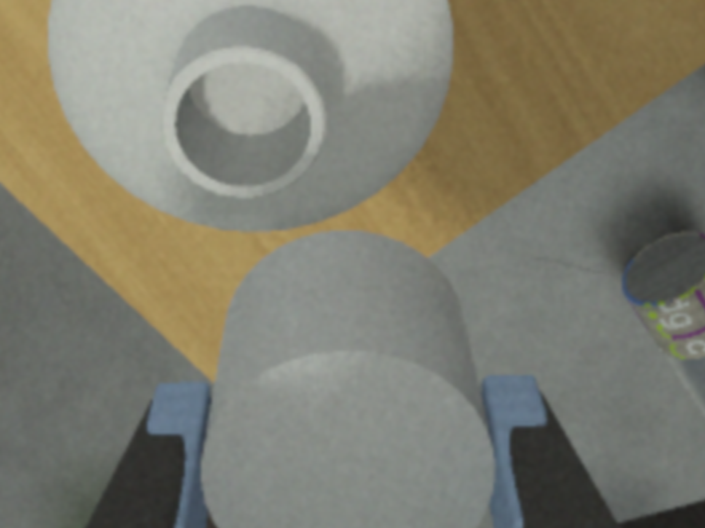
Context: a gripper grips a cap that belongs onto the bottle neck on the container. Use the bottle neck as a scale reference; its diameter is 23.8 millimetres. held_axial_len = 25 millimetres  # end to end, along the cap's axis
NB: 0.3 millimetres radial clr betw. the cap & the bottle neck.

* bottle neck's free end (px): [243, 126]
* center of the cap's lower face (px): [344, 336]
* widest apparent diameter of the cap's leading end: 240 px
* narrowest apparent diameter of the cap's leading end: 206 px
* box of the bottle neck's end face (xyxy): [163, 51, 322, 196]
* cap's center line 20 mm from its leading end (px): [347, 445]
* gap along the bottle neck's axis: 35 mm
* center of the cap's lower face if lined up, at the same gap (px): [227, 251]
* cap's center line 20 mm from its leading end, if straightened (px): [351, 452]
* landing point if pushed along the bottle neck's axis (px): [336, 198]
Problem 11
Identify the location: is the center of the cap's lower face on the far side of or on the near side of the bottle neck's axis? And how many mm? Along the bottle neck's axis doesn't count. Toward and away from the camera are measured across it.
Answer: far side, 11 mm
